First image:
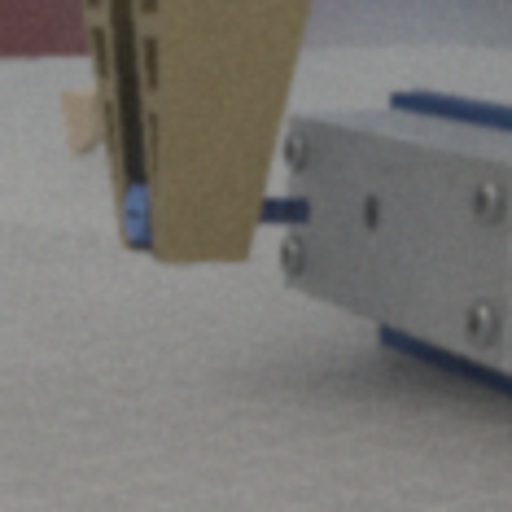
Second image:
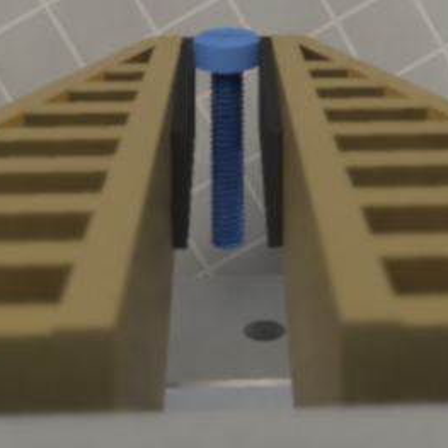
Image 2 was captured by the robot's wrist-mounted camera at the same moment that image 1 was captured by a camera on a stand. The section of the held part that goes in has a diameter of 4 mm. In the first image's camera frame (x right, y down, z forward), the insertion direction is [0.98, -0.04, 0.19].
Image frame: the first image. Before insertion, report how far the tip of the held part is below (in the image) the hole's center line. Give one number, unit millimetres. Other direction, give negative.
-0.5

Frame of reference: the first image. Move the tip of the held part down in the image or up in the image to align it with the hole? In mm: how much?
Down, 0.5 mm

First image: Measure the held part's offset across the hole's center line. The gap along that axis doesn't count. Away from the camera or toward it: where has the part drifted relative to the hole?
Toward it

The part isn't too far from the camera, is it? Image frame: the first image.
No, it isn't.
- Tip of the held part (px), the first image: (306, 210)
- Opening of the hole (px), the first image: (371, 212)
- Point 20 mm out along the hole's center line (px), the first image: (235, 215)
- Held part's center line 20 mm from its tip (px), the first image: (166, 213)
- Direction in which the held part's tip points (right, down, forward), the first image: [0.98, -0.04, 0.19]
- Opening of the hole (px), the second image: (264, 330)
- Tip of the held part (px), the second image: (227, 242)
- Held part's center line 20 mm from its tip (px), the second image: (226, 75)
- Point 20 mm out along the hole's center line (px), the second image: (264, 168)
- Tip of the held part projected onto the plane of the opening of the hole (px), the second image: (228, 336)
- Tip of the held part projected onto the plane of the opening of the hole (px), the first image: (384, 208)
